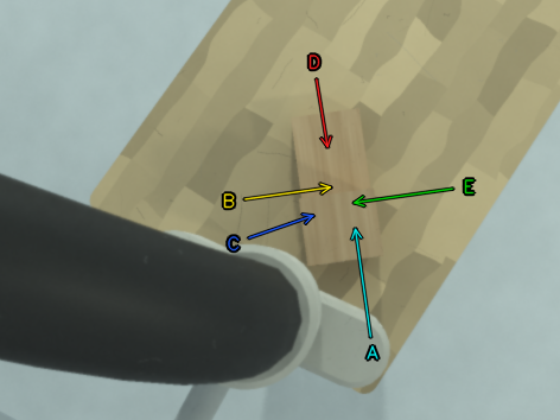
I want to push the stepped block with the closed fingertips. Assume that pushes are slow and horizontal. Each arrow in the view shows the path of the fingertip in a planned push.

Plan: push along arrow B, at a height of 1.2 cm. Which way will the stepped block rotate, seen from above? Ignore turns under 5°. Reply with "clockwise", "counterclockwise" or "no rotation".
clockwise
